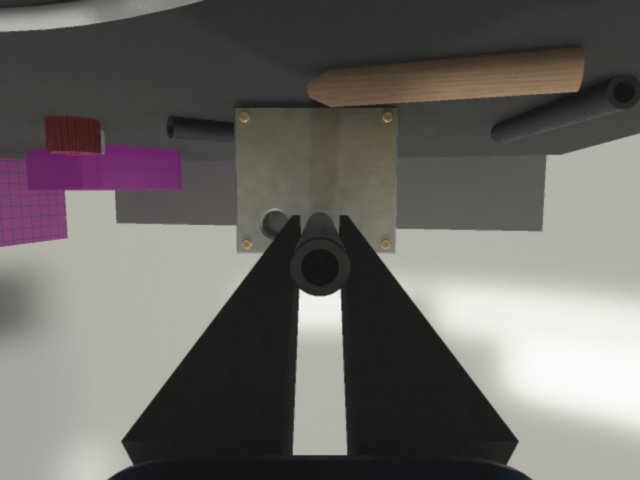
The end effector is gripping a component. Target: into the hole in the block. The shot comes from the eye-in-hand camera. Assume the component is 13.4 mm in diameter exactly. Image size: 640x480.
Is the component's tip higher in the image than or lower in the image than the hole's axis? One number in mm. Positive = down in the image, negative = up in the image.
0
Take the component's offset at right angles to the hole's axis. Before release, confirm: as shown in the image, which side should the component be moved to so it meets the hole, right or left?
Left
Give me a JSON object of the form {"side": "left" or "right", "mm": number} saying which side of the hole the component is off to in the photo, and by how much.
{"side": "right", "mm": 23}
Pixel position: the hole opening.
(275, 224)
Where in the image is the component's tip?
(320, 225)
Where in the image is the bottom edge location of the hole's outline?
(275, 237)
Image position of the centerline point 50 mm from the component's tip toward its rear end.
(320, 235)
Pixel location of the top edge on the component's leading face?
(320, 212)
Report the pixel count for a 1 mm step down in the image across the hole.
2.0
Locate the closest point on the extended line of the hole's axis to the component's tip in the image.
(274, 225)
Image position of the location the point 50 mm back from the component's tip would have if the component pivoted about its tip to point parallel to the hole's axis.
(320, 235)
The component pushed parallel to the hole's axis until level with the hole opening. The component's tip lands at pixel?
(320, 224)
